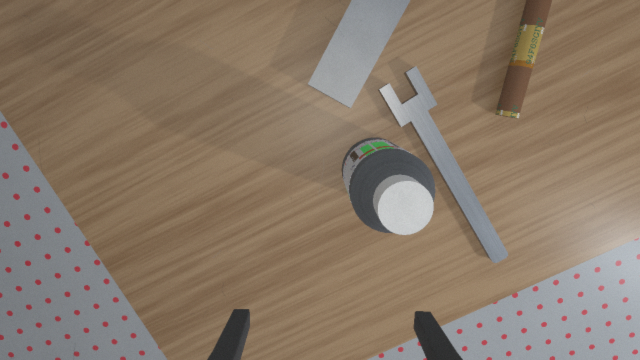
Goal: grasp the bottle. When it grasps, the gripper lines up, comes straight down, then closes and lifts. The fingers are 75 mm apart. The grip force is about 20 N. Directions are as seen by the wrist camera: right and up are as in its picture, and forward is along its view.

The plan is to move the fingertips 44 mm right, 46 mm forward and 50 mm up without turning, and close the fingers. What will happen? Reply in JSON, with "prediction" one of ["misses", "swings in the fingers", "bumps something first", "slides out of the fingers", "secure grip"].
{"prediction": "secure grip"}

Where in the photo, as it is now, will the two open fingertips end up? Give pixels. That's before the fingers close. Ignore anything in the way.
(341, 202) and (471, 204)

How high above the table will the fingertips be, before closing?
79 mm
